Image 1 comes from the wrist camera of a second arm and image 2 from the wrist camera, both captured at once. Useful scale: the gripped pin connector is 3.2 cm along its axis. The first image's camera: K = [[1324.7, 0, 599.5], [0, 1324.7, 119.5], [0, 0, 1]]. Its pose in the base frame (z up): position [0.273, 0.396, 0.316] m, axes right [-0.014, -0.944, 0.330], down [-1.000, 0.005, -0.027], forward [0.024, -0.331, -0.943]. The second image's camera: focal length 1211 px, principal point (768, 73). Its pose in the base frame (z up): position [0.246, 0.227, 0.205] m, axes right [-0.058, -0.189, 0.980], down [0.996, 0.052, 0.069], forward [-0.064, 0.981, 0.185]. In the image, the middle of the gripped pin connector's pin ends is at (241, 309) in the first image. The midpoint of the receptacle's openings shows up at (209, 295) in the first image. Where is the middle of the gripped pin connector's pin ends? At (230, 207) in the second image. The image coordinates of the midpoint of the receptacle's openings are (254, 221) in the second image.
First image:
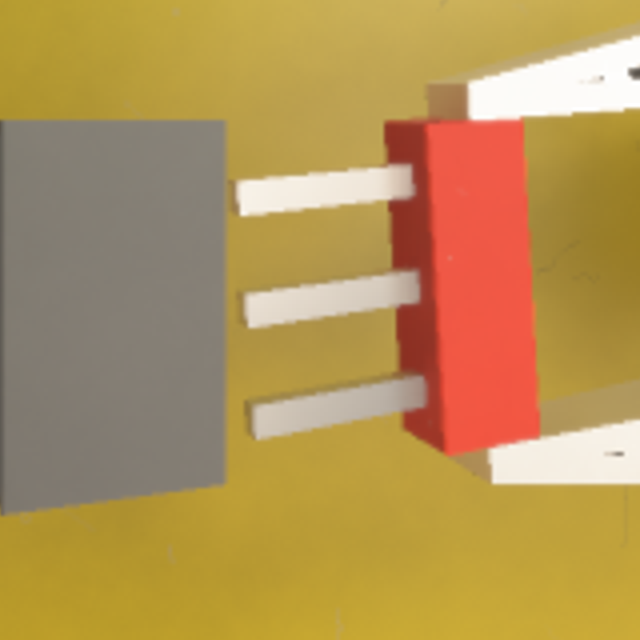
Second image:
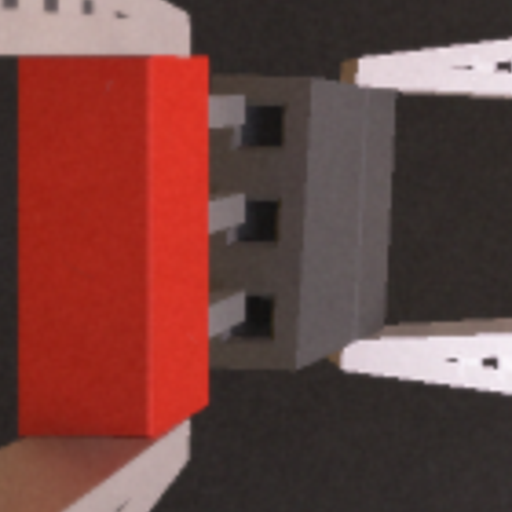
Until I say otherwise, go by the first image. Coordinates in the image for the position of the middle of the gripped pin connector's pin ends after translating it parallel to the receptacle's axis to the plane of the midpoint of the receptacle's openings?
(206, 311)

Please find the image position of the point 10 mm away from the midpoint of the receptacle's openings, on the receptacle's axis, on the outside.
(303, 289)

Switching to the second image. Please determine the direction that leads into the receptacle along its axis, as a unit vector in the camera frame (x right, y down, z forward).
[0.00, 0.06, 1.00]

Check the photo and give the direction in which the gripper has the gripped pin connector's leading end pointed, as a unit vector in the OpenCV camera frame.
[0.00, -0.01, 1.00]

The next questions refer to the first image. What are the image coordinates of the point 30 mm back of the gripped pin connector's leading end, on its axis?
(495, 272)

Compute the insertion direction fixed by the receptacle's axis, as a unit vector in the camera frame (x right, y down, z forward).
[-0.86, 0.00, -0.50]

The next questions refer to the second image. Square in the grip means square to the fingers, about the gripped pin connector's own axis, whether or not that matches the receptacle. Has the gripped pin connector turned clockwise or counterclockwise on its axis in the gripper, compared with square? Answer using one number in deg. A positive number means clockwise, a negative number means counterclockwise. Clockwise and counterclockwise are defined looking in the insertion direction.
0

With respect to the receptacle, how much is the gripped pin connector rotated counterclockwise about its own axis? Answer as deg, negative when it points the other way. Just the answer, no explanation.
1

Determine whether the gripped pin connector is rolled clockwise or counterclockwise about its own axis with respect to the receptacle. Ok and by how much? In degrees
Counterclockwise, 1°

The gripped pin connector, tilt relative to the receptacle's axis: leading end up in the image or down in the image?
Up

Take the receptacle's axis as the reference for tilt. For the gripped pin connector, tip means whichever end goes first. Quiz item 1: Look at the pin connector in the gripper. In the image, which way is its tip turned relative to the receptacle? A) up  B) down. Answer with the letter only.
A

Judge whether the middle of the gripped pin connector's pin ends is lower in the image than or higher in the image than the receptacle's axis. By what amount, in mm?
Higher, 2.0 mm

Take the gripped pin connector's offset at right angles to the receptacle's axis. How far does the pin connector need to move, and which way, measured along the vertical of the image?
2.0 mm toward the bottom

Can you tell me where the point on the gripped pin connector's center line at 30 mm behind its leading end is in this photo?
(93, 244)

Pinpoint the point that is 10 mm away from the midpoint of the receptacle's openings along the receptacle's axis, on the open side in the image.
(218, 226)

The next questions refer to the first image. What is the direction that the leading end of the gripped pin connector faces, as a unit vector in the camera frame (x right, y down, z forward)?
[-0.86, 0.07, -0.50]

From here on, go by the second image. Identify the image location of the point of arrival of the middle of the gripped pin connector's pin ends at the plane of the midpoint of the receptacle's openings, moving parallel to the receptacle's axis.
(243, 206)

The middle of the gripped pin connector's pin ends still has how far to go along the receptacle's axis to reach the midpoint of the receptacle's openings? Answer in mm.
3.7 mm

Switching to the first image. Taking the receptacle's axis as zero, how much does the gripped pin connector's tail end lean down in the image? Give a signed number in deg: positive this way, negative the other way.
-4
